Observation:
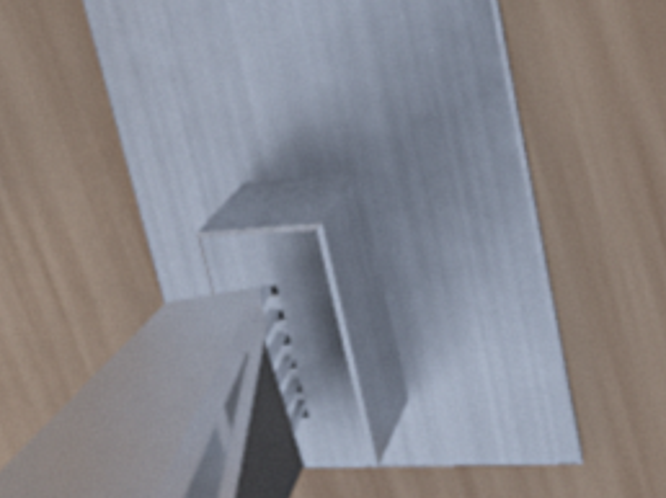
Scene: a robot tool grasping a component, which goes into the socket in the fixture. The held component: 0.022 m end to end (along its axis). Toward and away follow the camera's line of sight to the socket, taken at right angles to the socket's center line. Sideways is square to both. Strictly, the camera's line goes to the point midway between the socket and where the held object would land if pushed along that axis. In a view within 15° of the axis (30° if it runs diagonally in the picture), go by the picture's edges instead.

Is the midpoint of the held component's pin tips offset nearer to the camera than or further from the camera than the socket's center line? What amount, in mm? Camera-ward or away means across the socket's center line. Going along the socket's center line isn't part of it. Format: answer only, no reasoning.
Nearer, 1.2 mm

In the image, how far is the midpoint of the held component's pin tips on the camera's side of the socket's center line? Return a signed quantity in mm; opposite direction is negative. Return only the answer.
1.2

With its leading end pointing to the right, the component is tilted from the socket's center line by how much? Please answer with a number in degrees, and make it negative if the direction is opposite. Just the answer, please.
-4

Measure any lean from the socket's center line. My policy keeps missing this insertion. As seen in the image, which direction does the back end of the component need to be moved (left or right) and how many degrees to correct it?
Left, 4 degrees

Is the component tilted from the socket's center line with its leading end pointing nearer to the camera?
Yes

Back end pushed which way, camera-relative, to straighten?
Toward the camera.

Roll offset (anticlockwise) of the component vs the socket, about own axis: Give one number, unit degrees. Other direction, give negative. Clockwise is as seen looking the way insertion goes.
0

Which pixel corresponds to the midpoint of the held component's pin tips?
[284, 346]

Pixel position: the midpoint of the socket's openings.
[287, 353]

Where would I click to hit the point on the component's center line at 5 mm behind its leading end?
[266, 383]

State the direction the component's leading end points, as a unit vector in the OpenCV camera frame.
[0.21, -0.38, 0.90]

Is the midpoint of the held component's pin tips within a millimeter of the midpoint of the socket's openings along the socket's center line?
Yes

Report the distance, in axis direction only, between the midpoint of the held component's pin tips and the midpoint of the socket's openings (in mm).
0.9 mm

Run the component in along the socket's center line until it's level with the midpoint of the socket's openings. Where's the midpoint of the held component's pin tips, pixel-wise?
[288, 341]

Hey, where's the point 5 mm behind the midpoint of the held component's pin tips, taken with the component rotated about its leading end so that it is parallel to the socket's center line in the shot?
[264, 378]
